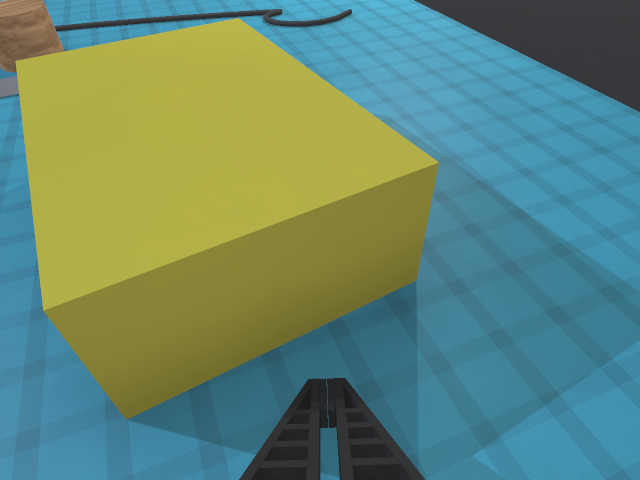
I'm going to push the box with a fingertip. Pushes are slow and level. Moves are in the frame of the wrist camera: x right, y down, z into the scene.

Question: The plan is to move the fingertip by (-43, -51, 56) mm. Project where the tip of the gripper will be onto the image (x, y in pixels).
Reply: (238, 244)

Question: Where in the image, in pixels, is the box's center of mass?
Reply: (198, 161)

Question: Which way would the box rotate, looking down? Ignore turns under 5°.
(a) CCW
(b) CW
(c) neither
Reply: c

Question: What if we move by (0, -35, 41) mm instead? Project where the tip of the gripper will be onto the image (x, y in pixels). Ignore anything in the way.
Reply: (325, 280)
